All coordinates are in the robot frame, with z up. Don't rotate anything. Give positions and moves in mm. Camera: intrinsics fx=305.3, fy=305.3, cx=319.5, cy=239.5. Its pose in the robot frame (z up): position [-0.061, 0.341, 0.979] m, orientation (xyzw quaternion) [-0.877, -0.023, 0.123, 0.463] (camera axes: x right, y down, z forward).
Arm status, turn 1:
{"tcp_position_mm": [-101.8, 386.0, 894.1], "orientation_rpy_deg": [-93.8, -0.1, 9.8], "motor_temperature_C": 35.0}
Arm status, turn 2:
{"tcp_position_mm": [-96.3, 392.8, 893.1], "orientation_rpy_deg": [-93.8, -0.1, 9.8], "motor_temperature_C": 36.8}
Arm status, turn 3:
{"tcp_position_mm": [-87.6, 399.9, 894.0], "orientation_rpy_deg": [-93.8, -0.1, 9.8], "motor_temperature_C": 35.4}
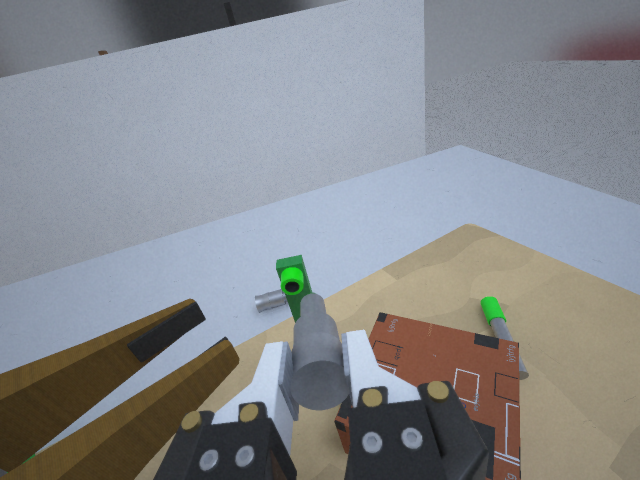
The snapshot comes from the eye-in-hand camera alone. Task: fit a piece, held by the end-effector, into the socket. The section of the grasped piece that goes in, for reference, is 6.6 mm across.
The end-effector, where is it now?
[-87.6, 399.9, 894.0]
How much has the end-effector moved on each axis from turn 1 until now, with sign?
[14.2, 13.9, -0.1]
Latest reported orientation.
[-93.8, -0.1, 9.8]
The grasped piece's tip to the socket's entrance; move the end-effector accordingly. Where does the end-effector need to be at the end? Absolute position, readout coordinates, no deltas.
[-98.9, 407.9, 893.8]
